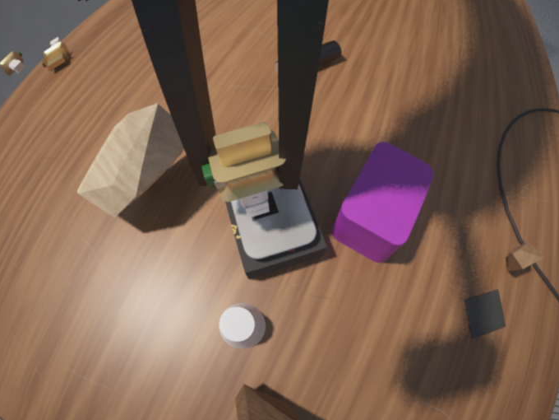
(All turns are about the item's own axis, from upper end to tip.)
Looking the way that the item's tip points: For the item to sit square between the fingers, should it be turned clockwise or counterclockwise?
clockwise

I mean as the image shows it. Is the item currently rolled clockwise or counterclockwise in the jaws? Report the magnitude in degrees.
counterclockwise, 22°

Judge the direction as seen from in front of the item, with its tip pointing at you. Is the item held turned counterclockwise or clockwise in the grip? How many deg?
clockwise, 22°

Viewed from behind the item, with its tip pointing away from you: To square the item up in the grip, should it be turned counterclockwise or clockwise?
clockwise
